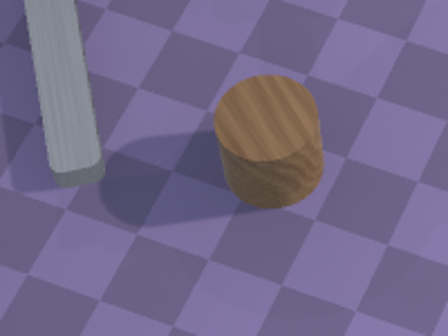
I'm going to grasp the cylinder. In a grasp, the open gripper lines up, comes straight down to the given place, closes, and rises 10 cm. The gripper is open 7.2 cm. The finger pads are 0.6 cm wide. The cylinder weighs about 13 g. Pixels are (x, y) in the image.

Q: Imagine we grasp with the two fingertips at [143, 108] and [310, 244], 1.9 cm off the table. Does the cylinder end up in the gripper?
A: No.
